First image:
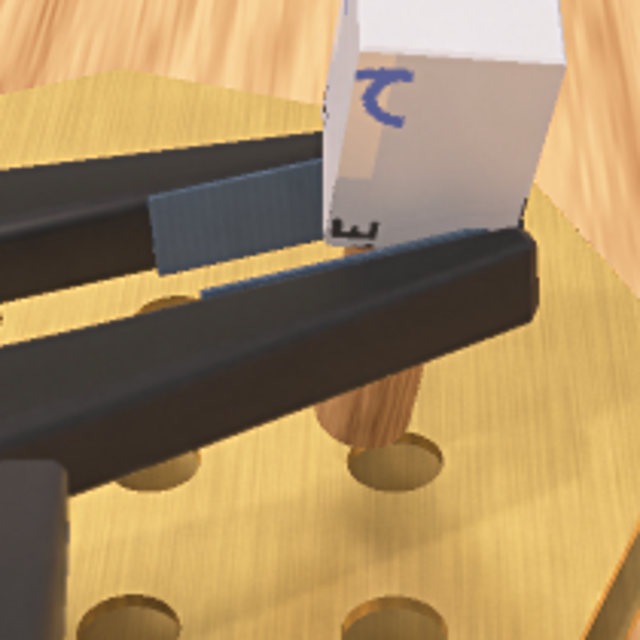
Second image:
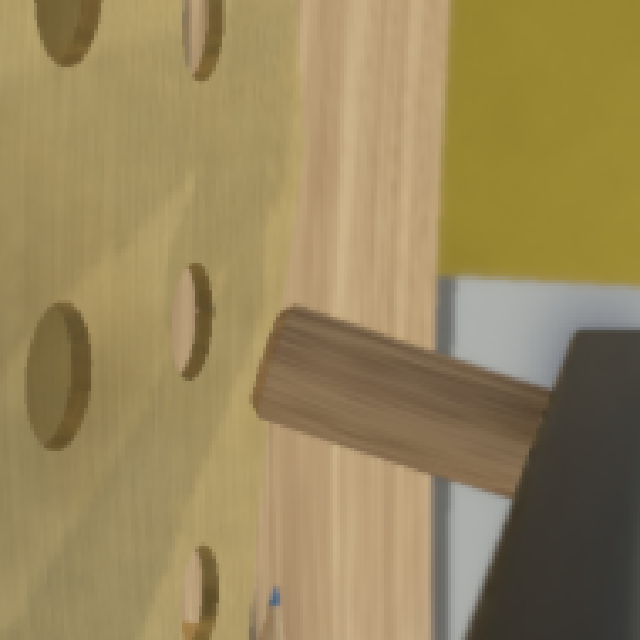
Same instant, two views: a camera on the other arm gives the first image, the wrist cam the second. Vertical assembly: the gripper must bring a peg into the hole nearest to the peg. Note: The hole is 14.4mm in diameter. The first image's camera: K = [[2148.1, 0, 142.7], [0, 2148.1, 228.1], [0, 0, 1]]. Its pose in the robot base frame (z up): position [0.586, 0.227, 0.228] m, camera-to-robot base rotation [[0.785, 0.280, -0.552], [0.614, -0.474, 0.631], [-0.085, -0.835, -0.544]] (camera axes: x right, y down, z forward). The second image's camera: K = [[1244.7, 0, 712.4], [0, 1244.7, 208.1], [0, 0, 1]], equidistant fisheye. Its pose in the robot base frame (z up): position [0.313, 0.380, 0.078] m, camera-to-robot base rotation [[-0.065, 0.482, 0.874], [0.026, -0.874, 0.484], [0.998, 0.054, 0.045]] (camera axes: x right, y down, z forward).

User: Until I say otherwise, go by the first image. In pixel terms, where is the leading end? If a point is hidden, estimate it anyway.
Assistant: (361, 413)
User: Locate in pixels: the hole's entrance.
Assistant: (394, 461)
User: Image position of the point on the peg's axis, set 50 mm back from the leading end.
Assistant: (411, 190)
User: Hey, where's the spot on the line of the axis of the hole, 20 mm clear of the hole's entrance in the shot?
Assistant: (391, 353)
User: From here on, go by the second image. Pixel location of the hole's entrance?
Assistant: (193, 321)
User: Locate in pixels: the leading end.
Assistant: (266, 357)
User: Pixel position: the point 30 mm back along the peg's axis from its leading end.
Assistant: (506, 436)
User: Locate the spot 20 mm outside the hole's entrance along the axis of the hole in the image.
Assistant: (347, 333)
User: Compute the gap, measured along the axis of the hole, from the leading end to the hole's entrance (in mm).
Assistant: 11.1 mm
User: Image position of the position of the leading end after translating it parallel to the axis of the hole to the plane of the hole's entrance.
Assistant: (179, 349)
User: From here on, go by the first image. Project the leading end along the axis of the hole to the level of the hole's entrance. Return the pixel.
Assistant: (363, 472)
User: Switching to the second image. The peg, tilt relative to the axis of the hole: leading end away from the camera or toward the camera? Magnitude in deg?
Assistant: Toward, 13 degrees
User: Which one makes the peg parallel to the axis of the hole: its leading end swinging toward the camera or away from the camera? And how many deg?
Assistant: Away, 13 degrees
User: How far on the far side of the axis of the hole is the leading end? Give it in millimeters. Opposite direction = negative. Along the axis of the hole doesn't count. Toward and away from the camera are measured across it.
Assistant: -4.0
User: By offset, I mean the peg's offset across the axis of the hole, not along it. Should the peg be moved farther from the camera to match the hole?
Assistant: Yes
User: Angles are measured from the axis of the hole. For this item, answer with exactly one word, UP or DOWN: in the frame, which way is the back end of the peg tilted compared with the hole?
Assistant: DOWN
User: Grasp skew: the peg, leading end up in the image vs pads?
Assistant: Yes
